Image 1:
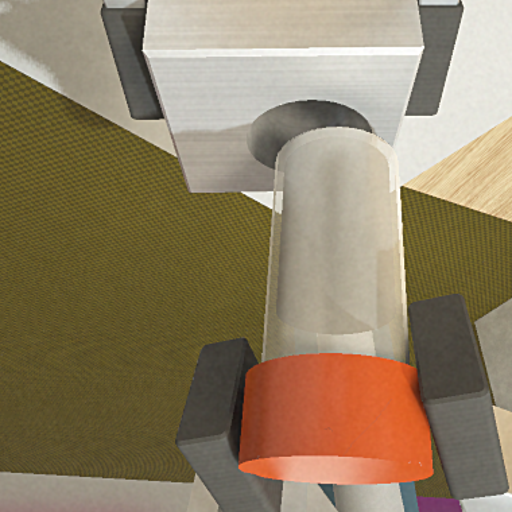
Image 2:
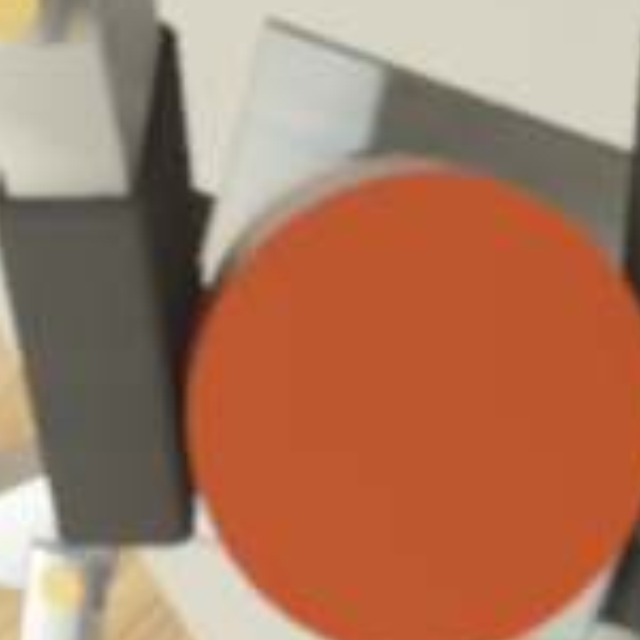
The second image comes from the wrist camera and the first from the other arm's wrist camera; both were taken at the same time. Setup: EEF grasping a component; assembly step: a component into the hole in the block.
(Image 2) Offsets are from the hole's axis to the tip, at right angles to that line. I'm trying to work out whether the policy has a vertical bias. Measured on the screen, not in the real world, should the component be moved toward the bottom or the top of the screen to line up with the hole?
Bottom
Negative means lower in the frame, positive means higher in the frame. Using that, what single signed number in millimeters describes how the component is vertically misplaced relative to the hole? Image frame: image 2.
+1.8 mm
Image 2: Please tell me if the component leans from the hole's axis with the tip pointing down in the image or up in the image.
up
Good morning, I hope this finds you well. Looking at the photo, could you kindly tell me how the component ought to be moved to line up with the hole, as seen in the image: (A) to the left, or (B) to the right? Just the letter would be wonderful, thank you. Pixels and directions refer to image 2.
B
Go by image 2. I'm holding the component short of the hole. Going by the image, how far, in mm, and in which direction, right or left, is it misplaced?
5.0 mm, left
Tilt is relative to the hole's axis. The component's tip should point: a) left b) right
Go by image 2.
b
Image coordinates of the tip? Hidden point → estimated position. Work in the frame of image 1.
(336, 164)
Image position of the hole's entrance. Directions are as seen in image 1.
(309, 141)
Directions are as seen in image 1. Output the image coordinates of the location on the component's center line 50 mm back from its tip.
(334, 417)
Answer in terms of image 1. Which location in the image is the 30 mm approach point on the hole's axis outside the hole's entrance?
(314, 278)
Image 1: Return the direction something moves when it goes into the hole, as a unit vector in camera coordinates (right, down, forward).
[-0.02, -0.91, 0.41]
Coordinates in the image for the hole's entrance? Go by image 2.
(393, 323)
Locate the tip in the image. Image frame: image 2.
(342, 304)
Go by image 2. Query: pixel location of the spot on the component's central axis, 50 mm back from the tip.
(412, 407)
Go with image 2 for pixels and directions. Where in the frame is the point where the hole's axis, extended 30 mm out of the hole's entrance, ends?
(423, 340)
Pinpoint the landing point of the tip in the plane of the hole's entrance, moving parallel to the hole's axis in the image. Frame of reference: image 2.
(339, 302)
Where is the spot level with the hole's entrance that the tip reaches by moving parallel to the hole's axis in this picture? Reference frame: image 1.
(335, 141)
